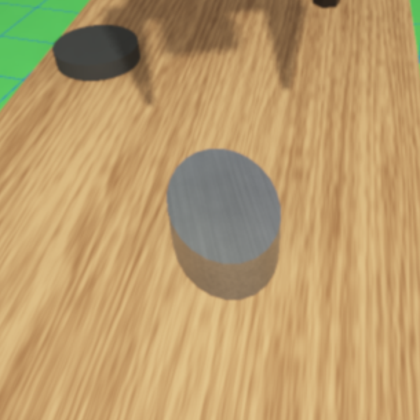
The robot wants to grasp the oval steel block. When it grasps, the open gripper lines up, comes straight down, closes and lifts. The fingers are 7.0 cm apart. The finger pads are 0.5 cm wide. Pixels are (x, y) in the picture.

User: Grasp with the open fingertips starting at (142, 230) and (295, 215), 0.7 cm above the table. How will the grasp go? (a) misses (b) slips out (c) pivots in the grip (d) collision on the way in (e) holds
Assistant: e
